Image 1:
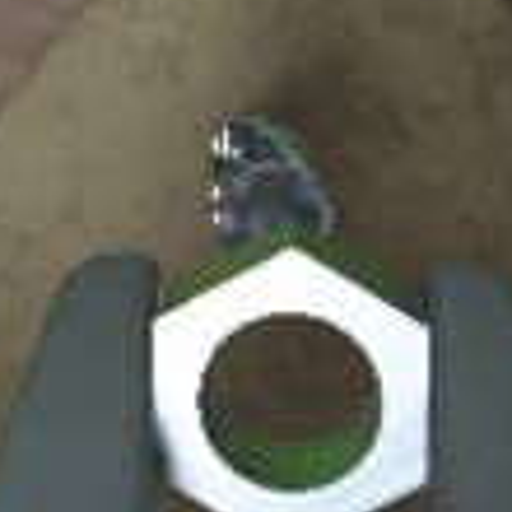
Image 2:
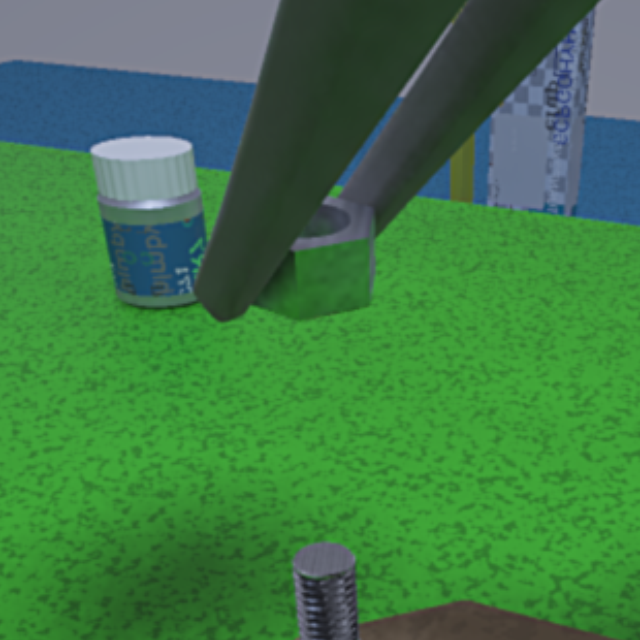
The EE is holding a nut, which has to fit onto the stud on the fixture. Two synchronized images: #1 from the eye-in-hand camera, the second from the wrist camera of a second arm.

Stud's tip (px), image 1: (274, 218)
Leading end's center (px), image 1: (290, 358)
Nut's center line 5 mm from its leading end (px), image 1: (290, 390)
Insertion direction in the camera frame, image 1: [0.02, -0.04, 1.00]
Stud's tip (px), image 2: (323, 558)
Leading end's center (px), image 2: (309, 289)
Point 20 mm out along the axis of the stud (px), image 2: (311, 406)
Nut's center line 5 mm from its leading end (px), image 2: (305, 239)
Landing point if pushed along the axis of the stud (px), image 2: (329, 565)
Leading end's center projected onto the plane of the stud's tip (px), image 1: (262, 240)

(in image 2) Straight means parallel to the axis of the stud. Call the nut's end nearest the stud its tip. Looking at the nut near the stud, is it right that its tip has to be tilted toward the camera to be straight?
Yes

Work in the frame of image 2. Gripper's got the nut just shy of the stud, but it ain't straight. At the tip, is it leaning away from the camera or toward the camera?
Away

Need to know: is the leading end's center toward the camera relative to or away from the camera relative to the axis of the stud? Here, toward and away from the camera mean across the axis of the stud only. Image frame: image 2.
Toward

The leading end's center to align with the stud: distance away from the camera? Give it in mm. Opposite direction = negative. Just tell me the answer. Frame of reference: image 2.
1.6

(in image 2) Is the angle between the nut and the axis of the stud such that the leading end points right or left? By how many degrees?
Left, 0.4°

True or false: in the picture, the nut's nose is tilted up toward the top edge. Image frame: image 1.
True

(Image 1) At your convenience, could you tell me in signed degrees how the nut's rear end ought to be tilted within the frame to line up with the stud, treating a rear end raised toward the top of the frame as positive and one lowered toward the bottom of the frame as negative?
+3.4°

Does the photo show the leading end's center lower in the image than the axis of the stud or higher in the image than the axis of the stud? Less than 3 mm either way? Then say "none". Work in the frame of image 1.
none

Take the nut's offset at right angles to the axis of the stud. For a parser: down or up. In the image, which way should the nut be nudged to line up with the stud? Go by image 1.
up
